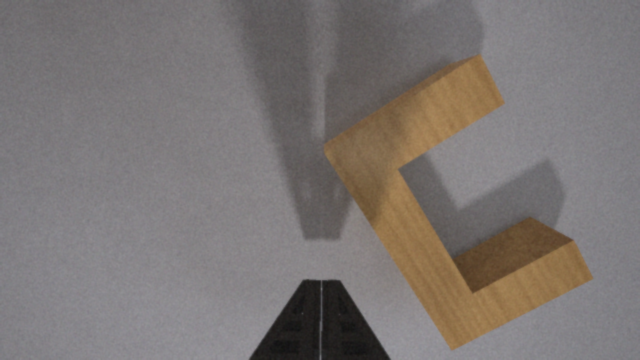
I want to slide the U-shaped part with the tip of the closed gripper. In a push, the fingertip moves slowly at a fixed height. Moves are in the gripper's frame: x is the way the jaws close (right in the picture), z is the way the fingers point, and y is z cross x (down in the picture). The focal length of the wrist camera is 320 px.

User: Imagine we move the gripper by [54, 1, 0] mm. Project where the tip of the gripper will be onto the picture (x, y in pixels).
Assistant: [465, 289]

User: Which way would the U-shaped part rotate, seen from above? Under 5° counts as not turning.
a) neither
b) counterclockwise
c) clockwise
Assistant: b

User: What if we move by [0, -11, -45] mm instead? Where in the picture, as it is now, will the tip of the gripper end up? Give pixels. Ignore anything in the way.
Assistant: [320, 348]
